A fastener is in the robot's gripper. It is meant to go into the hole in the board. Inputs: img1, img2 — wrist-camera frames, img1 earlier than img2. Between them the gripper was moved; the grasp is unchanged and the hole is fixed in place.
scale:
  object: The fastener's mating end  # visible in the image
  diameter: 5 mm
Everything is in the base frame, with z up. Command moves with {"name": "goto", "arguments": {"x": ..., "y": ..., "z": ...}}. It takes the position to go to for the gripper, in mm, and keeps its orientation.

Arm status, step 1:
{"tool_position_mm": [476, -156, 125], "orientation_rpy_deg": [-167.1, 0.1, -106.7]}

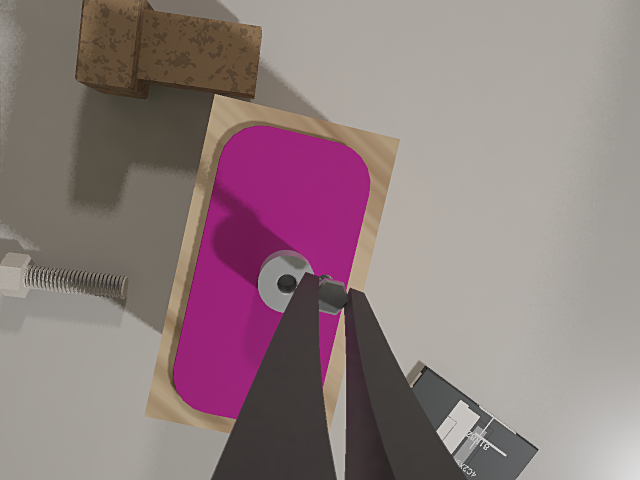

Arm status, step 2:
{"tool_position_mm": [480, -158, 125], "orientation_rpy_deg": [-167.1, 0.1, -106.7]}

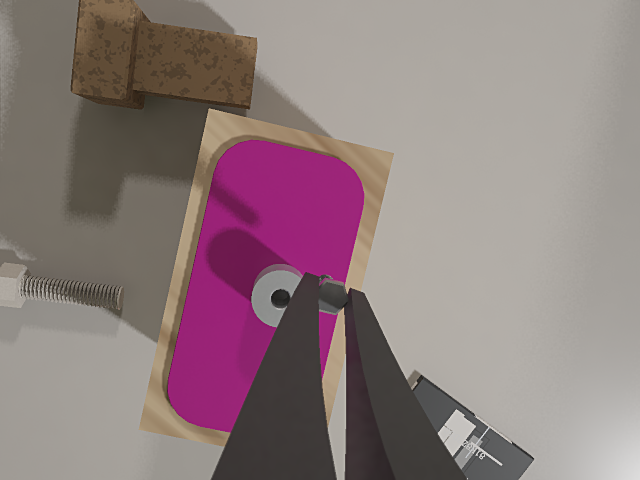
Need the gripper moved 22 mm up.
{"name": "goto", "arguments": {"x": 480, "y": -158, "z": 147}}

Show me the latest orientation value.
[-167.1, 0.1, -106.7]
